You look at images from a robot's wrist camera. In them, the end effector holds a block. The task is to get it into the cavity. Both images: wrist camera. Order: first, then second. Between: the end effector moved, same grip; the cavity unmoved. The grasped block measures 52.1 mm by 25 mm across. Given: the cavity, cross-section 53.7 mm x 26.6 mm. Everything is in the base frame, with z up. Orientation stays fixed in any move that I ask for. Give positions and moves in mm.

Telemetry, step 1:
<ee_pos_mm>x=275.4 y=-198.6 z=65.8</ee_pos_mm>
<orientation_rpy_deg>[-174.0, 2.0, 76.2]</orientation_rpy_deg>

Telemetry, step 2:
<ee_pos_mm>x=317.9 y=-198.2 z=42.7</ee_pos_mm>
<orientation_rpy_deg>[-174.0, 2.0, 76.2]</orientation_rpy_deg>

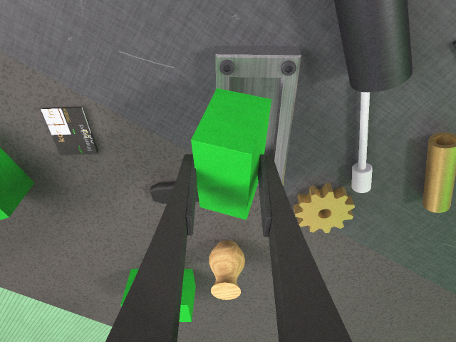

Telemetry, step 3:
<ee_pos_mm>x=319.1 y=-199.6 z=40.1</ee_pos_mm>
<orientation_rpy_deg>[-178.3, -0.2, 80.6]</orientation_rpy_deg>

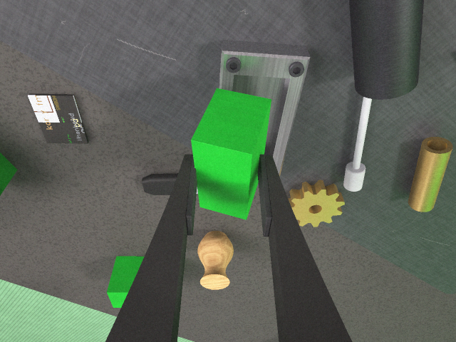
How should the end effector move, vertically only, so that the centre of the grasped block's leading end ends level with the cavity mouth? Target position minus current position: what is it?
x=0.0 y=0.0 z=-8.9

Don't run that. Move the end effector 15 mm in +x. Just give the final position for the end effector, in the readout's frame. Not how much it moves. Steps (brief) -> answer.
Now at x=319.1 y=-199.6 z=40.1
Move by x=15.0 y=0.0 z=0.0
x: 319.1 + 15.0 = 334.1
y: -199.6 + 0.0 = -199.6
z: 40.1 + 0.0 = 40.1
=> x=334.1 y=-199.6 z=40.1
